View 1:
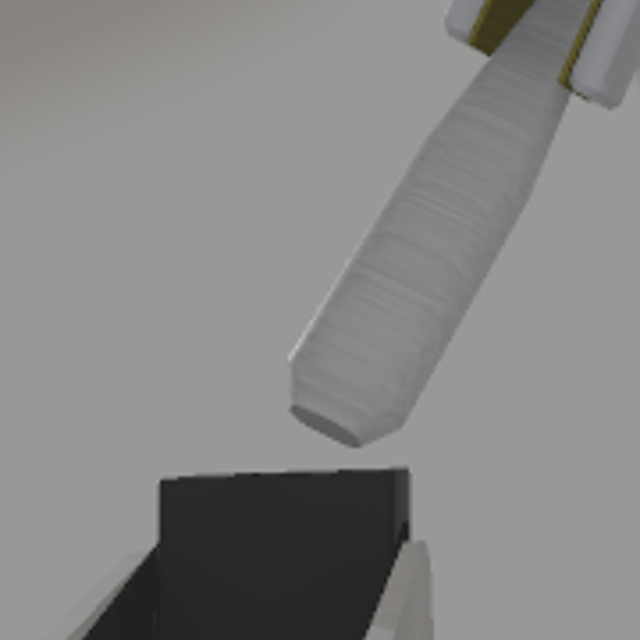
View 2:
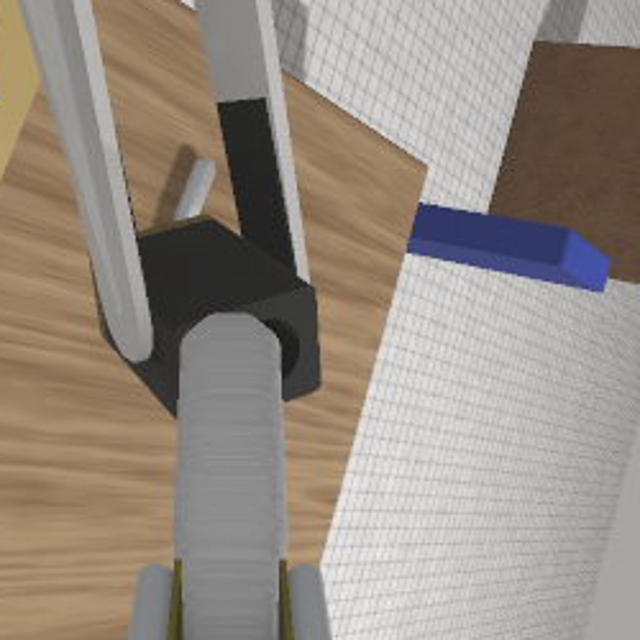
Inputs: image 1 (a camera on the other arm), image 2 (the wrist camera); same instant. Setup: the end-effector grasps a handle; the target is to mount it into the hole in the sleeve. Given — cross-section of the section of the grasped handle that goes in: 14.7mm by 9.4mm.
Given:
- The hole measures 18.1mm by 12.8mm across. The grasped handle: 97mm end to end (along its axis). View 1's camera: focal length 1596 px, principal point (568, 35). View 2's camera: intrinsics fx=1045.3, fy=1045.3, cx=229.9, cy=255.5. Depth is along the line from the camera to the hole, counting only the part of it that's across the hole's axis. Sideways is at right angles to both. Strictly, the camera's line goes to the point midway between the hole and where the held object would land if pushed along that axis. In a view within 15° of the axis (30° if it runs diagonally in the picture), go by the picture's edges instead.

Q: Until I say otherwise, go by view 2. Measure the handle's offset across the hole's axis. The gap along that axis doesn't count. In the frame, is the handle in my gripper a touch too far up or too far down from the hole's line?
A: up
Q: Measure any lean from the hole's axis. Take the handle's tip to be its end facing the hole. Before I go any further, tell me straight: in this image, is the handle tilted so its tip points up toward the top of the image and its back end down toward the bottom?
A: Yes
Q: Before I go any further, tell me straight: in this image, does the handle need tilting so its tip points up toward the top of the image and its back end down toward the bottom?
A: No
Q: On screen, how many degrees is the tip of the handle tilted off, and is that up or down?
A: 35°, up
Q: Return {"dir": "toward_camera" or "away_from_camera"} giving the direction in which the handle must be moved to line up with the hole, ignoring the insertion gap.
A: {"dir": "away_from_camera"}
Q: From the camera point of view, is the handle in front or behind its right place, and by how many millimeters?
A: In front, 11.3 mm
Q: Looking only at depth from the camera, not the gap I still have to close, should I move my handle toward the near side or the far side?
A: Toward the far side.
